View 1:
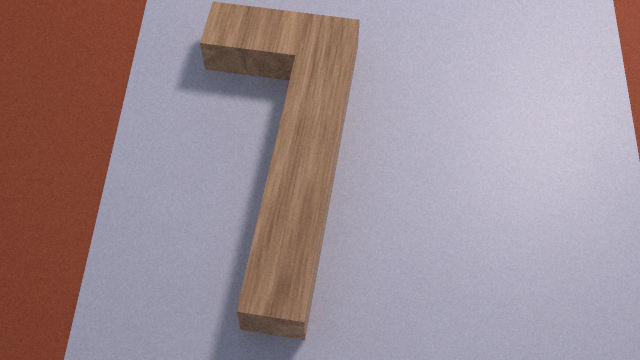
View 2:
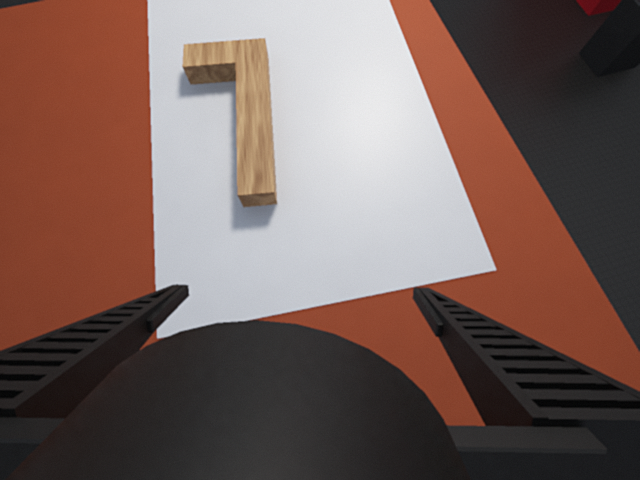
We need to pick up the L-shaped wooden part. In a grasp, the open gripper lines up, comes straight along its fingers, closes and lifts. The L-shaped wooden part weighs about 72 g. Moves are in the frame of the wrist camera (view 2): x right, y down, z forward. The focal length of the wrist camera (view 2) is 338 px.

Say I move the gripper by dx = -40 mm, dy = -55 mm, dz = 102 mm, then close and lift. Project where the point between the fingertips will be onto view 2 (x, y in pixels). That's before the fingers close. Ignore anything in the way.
(254, 196)

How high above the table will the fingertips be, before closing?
24 mm

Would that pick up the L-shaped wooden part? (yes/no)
no
